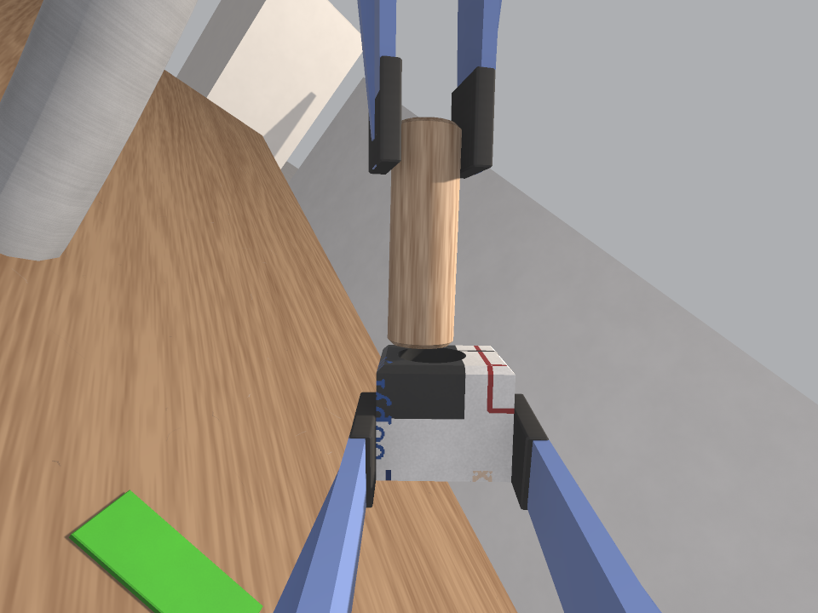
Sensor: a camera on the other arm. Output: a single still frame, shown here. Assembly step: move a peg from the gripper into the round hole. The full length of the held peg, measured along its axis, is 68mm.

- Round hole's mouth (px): [431, 354]
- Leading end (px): [420, 343]
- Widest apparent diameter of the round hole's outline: 69 px
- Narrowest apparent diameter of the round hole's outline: 16 px
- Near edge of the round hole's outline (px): [431, 363]
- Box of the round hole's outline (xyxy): [397, 347, 466, 363]
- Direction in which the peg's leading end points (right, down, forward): [-0.03, 0.99, 0.12]
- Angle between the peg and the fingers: 1°
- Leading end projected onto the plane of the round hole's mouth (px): [420, 353]
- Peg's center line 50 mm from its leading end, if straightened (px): [422, 185]

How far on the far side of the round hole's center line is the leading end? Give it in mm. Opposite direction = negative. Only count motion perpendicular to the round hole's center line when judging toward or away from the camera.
+1

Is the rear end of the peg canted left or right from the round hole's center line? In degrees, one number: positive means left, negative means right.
-1
